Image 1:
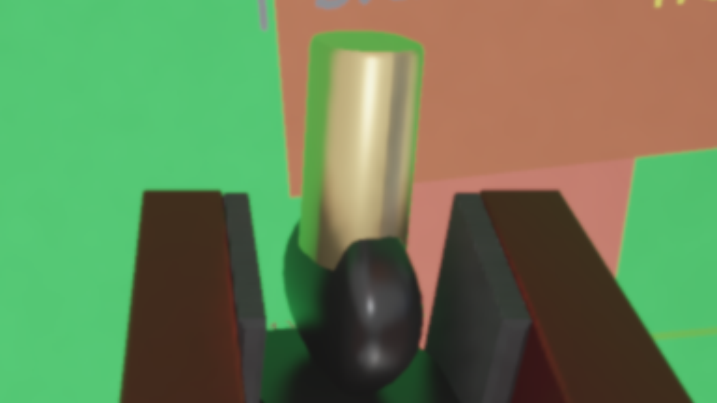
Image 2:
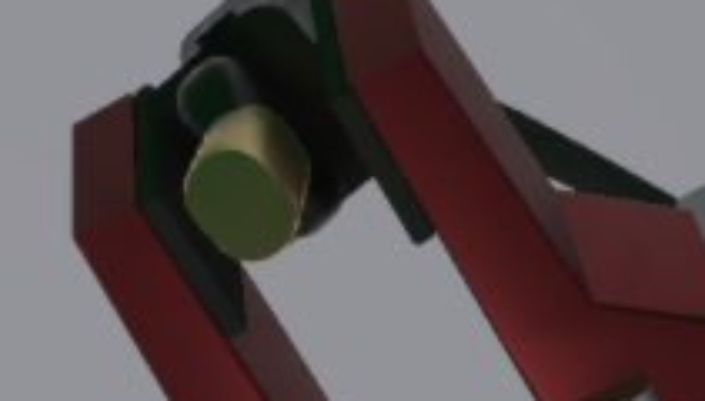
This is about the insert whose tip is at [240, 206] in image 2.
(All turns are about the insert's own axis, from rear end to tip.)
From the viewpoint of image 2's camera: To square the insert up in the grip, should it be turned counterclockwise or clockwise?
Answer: clockwise
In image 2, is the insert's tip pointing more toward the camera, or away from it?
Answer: toward
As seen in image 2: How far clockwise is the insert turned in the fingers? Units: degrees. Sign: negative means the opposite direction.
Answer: -12
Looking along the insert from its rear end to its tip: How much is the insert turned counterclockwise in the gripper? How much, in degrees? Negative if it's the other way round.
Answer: -12
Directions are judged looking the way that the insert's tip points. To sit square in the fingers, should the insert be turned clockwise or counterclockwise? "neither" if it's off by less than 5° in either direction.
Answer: counterclockwise
